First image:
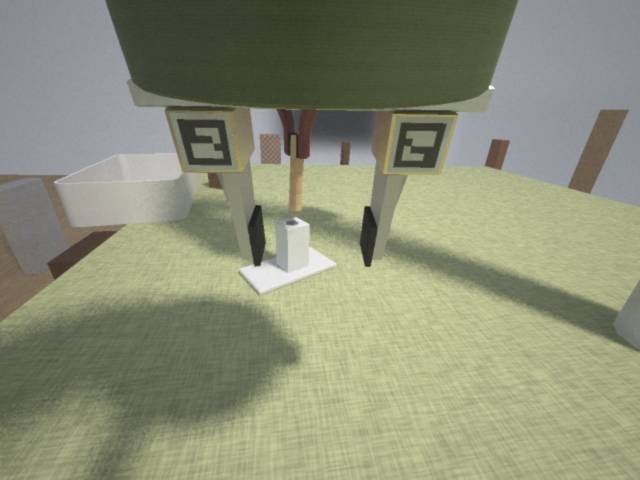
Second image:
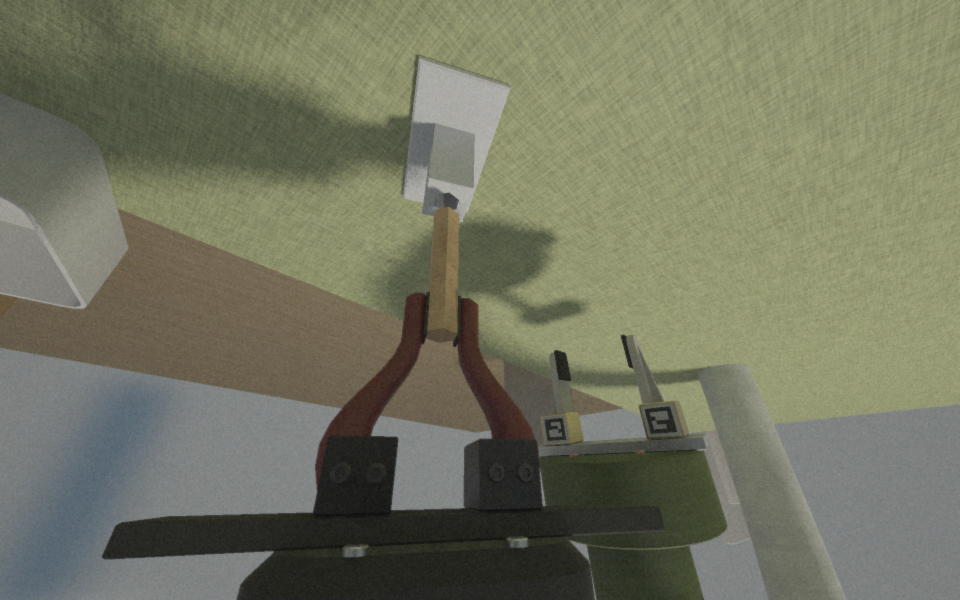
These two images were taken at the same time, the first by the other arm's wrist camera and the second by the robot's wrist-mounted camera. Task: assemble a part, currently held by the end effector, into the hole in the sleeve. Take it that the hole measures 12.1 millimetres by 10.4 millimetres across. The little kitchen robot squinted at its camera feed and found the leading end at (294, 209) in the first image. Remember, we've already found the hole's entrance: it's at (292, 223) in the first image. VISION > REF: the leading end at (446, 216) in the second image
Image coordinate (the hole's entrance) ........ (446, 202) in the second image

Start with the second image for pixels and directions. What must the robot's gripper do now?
Shift the part 2.7 mm away from the viewer. Then push it straight in.
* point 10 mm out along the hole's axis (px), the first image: (292, 211)
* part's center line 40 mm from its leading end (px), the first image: (296, 159)
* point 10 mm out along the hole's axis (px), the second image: (445, 218)
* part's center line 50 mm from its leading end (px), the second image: (441, 317)
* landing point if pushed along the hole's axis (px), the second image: (447, 197)
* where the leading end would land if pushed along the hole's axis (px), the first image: (295, 222)

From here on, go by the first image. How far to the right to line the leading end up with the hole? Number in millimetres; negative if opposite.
-2.3

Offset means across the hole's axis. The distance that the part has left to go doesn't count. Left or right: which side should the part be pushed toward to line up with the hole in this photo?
left
